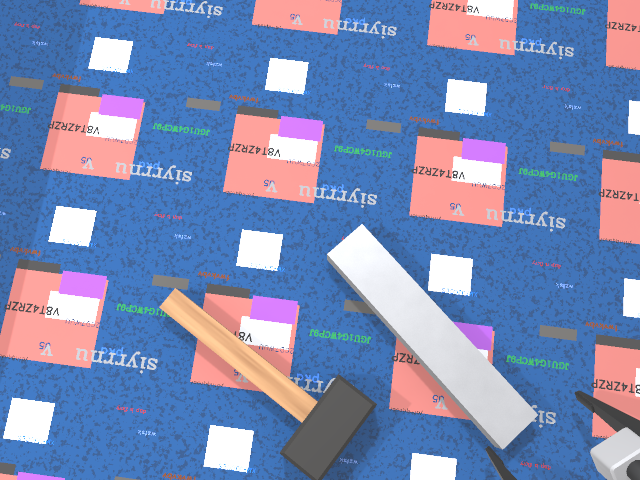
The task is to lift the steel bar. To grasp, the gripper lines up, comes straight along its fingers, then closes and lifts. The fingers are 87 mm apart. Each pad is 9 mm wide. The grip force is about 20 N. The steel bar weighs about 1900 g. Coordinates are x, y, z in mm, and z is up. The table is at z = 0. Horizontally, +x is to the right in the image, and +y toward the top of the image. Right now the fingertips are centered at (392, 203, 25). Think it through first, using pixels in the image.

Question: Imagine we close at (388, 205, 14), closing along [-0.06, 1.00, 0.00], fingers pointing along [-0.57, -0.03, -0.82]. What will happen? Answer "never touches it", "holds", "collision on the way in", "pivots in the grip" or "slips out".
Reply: Open fingertips: (519, 368) and (532, 471)
Their height above the table: 14 mm
Way in: clear.
The fingers overlap it by 14 mm from their tips.
They meet a corner or a slope.
That's too steep for friction to hold.
Answer: slips out
